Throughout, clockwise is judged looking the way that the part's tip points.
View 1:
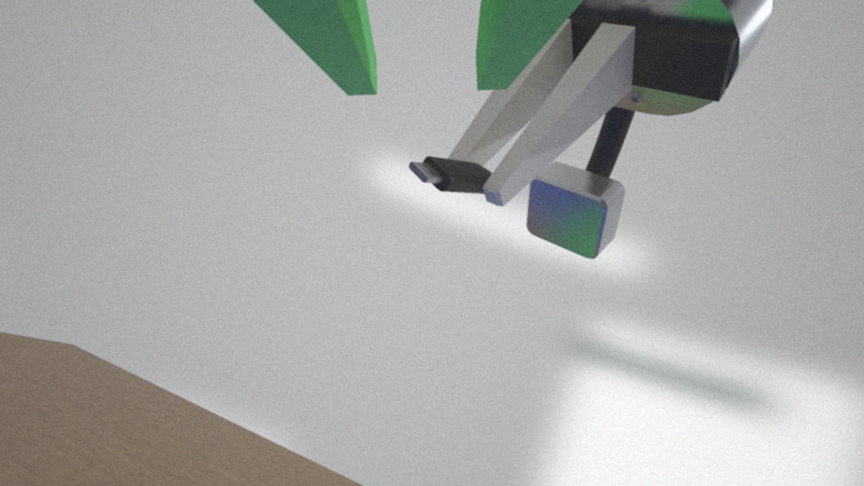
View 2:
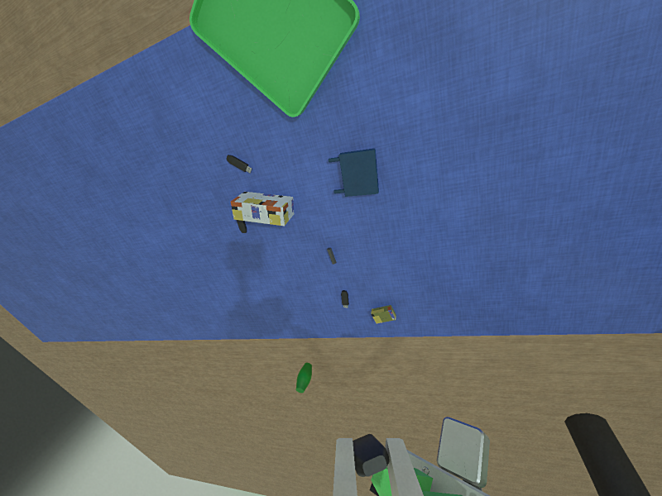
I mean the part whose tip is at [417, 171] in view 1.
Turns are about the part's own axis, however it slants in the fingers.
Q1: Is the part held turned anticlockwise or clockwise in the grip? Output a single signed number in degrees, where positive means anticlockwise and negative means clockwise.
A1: 19
